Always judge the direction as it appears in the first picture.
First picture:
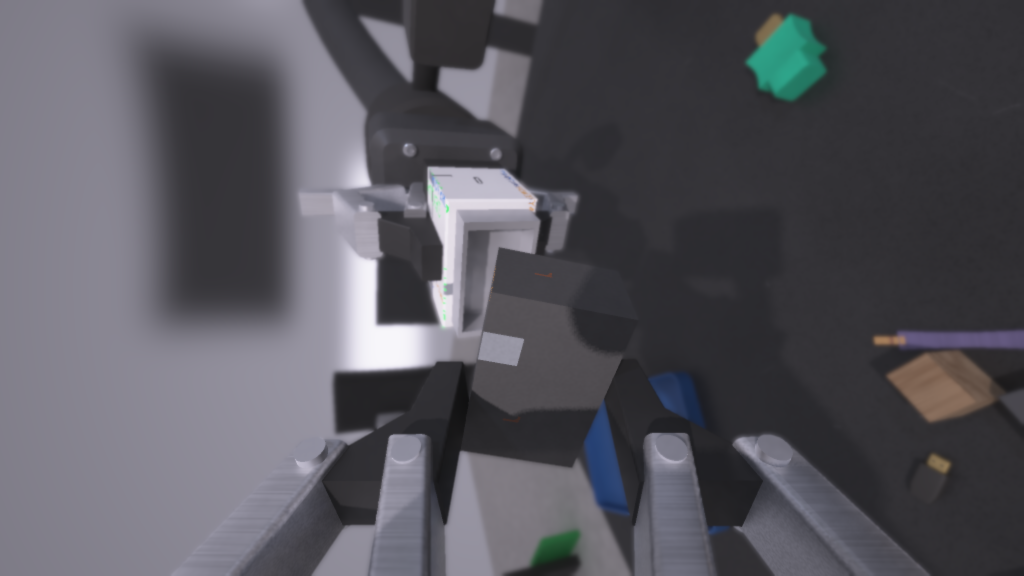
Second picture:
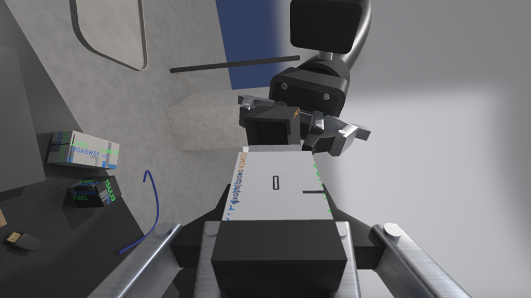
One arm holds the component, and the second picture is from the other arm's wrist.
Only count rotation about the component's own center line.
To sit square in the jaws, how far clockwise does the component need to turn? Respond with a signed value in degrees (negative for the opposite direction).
-14
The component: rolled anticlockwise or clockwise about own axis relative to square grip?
Clockwise
